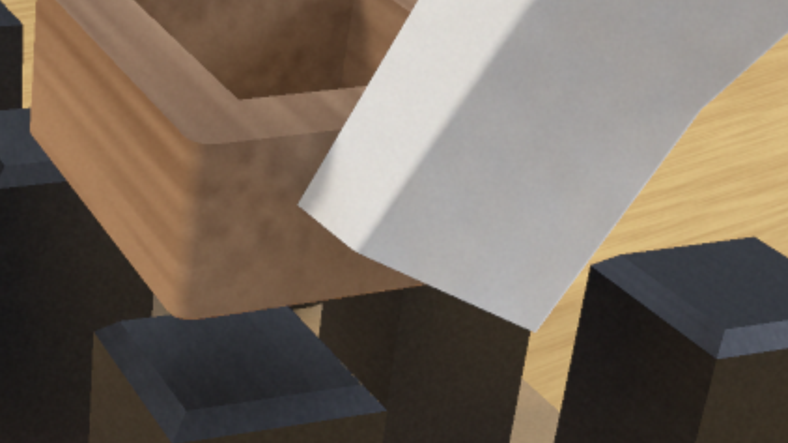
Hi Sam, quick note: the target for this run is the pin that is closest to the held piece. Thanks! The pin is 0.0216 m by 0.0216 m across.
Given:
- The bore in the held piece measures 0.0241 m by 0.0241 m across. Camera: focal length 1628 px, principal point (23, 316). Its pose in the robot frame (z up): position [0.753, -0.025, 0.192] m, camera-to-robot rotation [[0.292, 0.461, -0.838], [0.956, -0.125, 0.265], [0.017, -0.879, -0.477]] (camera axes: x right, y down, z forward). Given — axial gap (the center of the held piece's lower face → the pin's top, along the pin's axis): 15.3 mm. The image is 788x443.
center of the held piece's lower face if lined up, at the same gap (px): (249, 207)

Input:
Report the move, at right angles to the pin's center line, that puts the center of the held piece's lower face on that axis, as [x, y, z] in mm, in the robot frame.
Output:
[2.4, -4.3, 0.0]

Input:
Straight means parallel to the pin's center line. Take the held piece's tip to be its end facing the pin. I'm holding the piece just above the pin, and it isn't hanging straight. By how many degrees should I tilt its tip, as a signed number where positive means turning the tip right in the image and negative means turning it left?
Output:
2°
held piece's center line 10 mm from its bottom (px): (294, 94)

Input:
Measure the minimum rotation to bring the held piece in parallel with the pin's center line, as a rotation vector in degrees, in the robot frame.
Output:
[0, -4, 0]

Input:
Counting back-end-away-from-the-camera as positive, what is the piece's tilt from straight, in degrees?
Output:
-3 degrees

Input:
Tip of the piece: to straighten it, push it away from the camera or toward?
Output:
Toward

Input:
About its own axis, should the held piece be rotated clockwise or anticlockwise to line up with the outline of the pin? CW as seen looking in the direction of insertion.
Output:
clockwise

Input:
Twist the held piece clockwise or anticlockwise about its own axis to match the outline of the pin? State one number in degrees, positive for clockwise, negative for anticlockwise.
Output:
+2
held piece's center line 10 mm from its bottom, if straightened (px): (291, 91)

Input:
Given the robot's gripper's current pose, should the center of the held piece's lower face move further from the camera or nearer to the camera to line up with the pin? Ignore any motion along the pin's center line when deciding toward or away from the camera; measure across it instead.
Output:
nearer

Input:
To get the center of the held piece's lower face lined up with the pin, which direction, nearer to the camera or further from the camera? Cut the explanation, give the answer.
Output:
nearer
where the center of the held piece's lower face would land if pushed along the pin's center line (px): (266, 334)

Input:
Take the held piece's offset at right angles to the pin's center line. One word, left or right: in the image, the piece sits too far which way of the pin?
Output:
right

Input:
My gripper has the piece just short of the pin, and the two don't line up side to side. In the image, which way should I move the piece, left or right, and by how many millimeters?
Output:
Left, 2.8 mm
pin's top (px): (236, 351)

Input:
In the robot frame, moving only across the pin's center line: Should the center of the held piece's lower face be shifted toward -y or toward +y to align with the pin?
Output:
-y
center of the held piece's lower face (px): (281, 192)

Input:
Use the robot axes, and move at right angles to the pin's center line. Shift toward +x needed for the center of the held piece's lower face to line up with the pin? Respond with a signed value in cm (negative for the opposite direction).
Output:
+0.24
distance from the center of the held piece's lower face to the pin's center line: 0.50 cm
